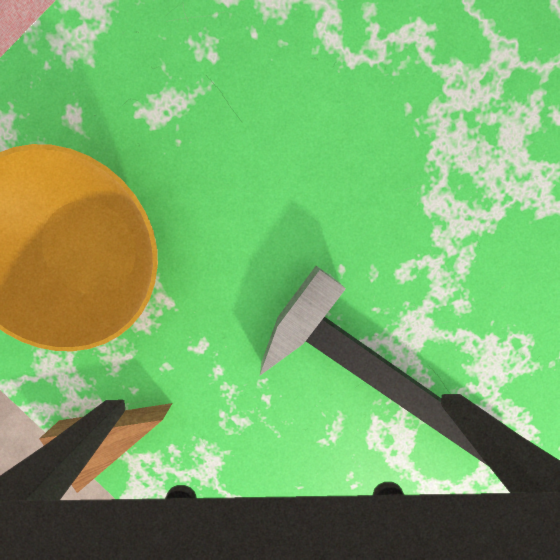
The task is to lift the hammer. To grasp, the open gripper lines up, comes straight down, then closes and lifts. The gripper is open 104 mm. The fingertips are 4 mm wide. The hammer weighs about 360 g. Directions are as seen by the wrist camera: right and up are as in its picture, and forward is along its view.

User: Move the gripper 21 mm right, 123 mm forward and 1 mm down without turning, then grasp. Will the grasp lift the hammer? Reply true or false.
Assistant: false

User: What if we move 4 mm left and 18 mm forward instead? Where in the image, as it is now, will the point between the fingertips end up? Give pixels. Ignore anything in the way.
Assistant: [271, 383]

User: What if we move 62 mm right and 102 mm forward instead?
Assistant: [376, 341]

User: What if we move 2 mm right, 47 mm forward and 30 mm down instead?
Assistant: [286, 427]

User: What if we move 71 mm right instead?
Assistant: [497, 402]

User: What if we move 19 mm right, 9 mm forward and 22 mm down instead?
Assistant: [335, 455]

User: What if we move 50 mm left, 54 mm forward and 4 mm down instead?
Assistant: [182, 367]

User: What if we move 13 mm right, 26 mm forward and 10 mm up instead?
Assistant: [314, 353]

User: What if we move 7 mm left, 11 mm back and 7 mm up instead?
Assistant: [258, 391]
